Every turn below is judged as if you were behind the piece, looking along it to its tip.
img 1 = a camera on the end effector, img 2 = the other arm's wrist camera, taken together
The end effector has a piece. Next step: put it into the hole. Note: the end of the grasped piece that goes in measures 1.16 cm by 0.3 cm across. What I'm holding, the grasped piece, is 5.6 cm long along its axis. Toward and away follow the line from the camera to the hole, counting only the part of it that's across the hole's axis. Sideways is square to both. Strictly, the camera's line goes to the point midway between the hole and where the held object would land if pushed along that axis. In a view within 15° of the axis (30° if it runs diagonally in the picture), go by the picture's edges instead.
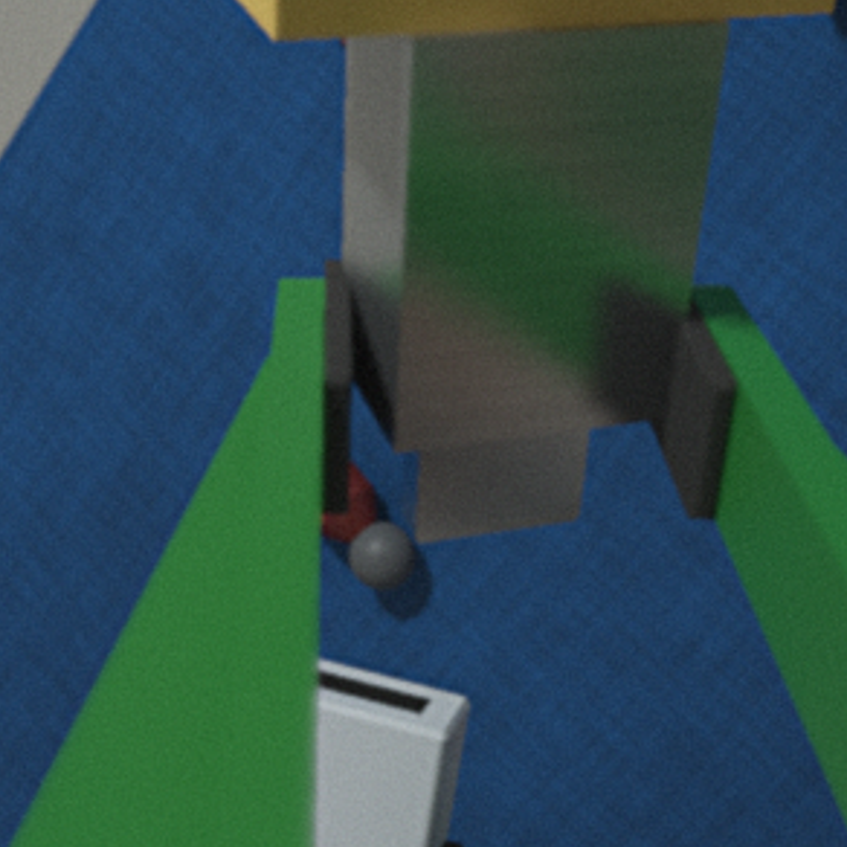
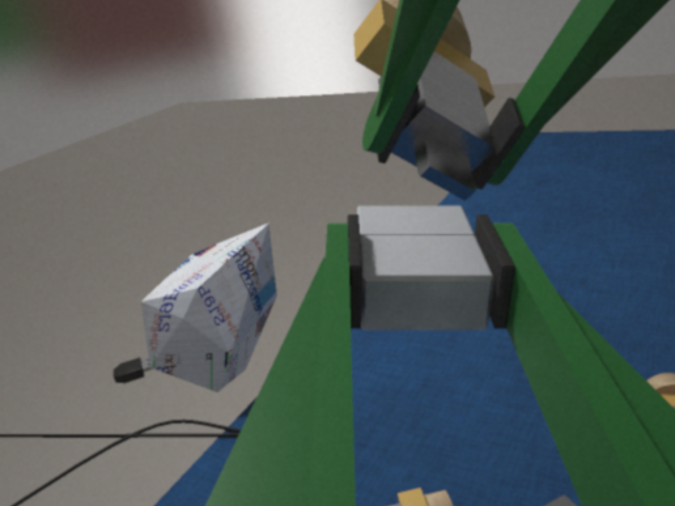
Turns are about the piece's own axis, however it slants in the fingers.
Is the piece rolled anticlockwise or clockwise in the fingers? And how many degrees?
anticlockwise, 15 deg
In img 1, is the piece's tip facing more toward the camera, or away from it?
away
